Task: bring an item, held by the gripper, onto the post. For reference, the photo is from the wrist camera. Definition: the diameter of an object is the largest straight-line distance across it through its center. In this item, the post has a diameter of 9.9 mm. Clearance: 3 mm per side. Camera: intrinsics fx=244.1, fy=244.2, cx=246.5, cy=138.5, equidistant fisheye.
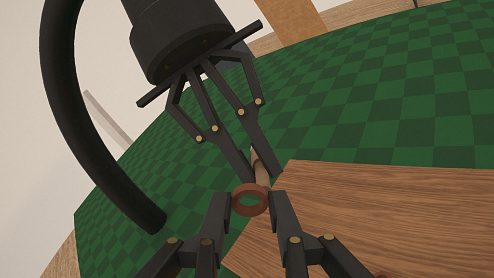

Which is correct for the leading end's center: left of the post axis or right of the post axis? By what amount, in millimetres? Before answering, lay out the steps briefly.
Leading end at (249, 196), post at (264, 192)
Gap along the axis ≈ 4.2 mm
Pushed straight on, it lands at (249, 193)
Its miss has a component of 15.0 px left
Scale that way ≈ 1.53 px/mm
Offset = 15.0 / 1.53 = 9.8 mm
So: Left, 9.8 mm

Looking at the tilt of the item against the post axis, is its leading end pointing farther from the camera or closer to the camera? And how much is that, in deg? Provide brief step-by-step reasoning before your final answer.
Leading end at (249, 196)
10 mm back along its center line: (250, 207)
If it were straight, that would be at (249, 204)
The difference has a component of 3.2 px farther from the camera
At about 1.42 px/mm, that's 3.2 / 1.42 = 2.3 mm
Its tail end leans asin(2.3 / 10) = 13° that way, so its leading end points closer to the camera
So: Closer, 13°

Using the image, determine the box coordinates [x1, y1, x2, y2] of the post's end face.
[256, 186, 271, 199]

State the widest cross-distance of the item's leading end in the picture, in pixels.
36 px

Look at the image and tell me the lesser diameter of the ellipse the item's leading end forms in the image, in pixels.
27 px

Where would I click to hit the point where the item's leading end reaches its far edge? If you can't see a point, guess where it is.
(251, 209)

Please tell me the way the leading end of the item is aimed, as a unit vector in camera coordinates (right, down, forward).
[-0.02, -0.46, 0.89]

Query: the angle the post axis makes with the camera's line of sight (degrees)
27°
